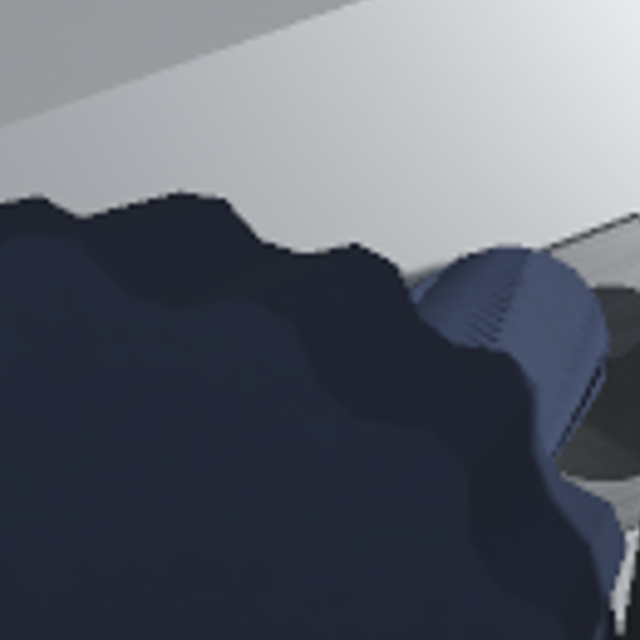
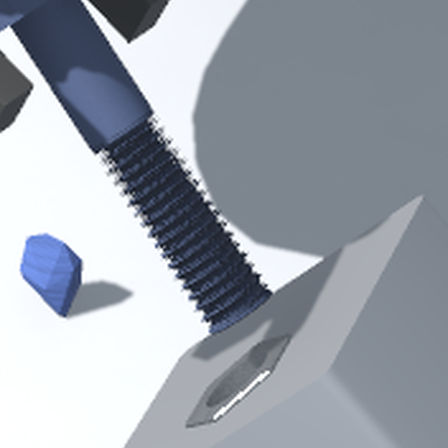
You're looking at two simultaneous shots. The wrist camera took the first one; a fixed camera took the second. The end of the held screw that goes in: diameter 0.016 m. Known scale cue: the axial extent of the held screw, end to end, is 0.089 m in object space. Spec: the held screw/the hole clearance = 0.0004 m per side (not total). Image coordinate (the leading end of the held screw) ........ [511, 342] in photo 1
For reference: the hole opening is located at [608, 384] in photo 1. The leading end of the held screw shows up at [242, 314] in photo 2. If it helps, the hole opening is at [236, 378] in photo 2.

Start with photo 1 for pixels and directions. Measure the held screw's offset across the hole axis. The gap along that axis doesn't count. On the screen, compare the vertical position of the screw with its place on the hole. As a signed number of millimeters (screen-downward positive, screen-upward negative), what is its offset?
-5.4 mm
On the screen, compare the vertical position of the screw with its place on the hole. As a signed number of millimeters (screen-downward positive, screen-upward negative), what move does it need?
+5.4 mm
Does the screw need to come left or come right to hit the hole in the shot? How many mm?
Right, 7.9 mm
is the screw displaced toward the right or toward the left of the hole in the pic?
toward the left
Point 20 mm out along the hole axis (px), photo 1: [620, 438]
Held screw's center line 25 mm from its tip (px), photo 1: [441, 411]
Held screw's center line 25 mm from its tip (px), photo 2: [175, 212]
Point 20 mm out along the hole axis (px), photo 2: [173, 306]
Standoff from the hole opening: 9.2 mm
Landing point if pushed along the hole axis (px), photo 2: [271, 347]
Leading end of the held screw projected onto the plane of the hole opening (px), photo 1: [512, 323]
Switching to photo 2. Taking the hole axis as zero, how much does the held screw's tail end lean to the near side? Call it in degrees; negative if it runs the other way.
-6
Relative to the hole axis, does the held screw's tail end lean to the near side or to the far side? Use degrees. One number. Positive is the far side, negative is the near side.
+6
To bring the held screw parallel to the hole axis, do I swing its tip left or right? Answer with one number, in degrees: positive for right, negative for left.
+8
